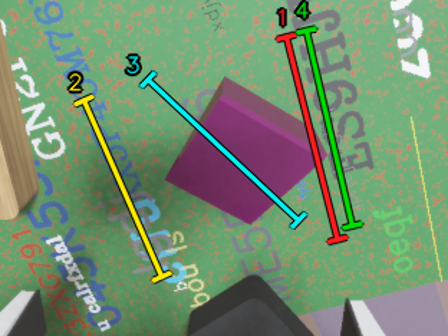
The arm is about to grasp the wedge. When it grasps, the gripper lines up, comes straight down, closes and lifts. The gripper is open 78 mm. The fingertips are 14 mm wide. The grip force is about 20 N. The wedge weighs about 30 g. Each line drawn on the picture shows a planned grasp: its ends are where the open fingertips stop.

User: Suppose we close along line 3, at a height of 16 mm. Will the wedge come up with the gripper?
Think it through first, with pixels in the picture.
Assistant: Open fingertips: (148, 79) and (298, 220)
Way in: clear.
The fingers overlap it by 8 mm from their tips.
Width at the pads: 42 mm
Once gripped, the pads press on it about 20° from head-on.
Weight: about 30 g
Center of mass: (247, 149), 6 mm horizontally from the middle of where it's gripped
The pads can hold that.
Answer: Yes.
